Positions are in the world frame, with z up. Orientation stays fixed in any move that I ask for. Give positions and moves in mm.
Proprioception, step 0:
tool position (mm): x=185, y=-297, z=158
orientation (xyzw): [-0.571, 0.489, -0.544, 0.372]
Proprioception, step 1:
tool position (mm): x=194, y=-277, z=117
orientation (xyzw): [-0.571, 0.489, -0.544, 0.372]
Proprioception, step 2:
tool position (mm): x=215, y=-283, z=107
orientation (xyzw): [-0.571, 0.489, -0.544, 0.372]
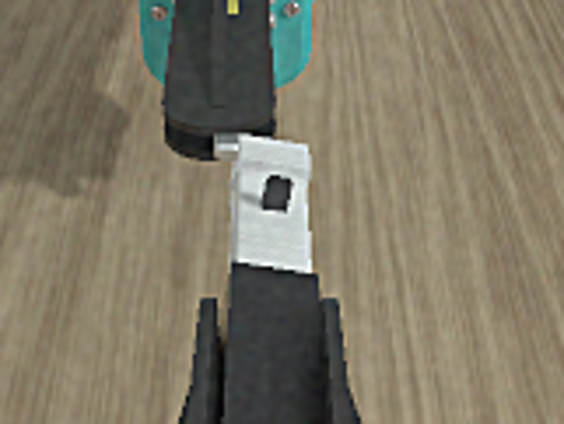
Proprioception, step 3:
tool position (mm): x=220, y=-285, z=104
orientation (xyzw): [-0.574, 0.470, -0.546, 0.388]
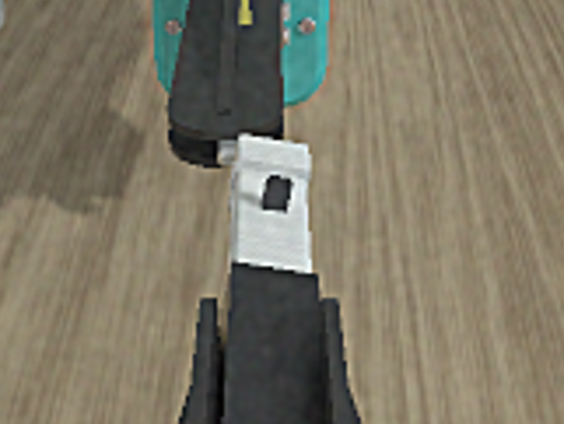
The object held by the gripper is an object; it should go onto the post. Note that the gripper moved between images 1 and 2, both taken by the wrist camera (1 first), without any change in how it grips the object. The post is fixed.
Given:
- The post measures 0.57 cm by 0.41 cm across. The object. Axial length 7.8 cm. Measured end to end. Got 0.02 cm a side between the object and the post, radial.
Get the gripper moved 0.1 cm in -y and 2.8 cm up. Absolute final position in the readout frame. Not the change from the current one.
x=220, y=-286, z=132
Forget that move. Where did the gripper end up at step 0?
x=185, y=-297, z=158
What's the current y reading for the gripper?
-285 mm
